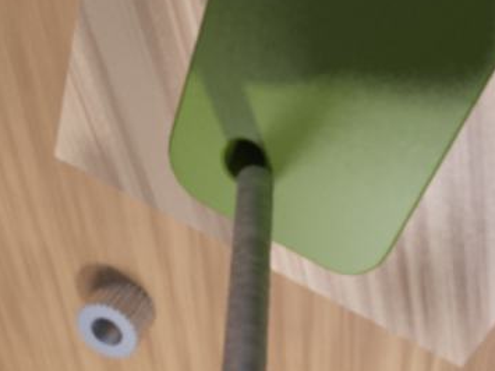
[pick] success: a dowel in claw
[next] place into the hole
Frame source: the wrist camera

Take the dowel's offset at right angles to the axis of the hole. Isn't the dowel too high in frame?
No
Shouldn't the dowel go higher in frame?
Yes
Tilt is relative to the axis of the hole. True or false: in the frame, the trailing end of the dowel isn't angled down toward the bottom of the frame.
False
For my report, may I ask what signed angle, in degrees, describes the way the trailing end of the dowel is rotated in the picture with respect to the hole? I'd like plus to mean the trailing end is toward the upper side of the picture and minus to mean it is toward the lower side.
-12°
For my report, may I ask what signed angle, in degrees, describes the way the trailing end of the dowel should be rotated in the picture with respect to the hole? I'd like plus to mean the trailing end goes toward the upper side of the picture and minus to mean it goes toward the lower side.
+12°
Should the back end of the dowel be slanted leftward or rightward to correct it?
It should be slanted leftward.
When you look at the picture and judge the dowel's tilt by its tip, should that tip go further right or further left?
The tip should go further right.
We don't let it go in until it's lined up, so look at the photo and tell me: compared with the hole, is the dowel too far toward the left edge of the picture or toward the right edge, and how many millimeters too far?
Toward the right edge, 2.4 mm
